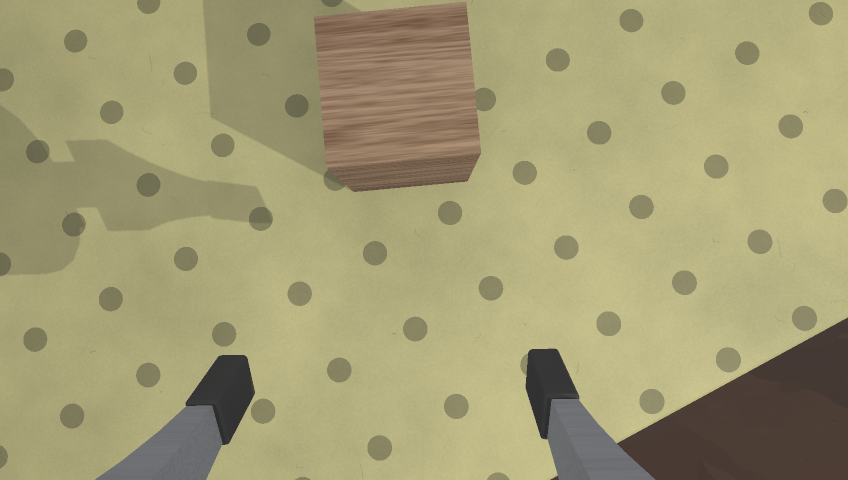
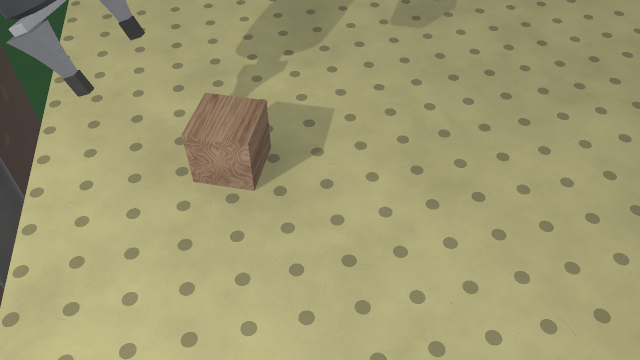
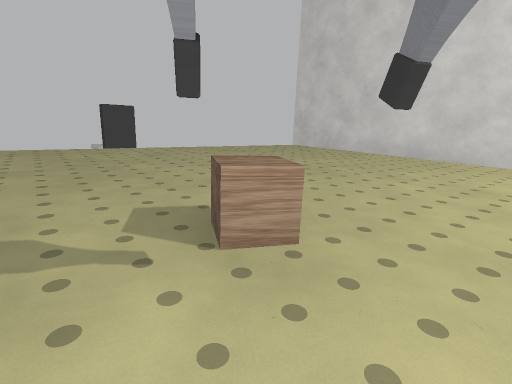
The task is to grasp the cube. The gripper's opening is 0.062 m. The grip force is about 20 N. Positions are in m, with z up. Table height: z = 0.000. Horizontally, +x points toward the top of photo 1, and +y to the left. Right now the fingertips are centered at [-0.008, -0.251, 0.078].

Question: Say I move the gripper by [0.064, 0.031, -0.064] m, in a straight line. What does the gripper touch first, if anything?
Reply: The cube

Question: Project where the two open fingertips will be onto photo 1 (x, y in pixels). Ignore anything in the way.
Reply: [243, 161] and [404, 157]

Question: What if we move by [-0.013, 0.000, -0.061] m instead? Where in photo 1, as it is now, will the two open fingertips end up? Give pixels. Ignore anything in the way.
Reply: [320, 367] and [489, 363]

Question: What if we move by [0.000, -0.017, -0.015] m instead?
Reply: [341, 359] and [580, 354]

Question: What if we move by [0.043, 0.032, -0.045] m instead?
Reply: [216, 208] and [399, 203]

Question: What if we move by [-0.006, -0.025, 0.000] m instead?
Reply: [363, 401] and [640, 396]

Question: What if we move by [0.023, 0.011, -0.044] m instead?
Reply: [274, 267] and [461, 263]

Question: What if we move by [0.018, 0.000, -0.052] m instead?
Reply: [314, 281] and [492, 277]

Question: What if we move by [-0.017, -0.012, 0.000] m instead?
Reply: [304, 450] and [581, 445]
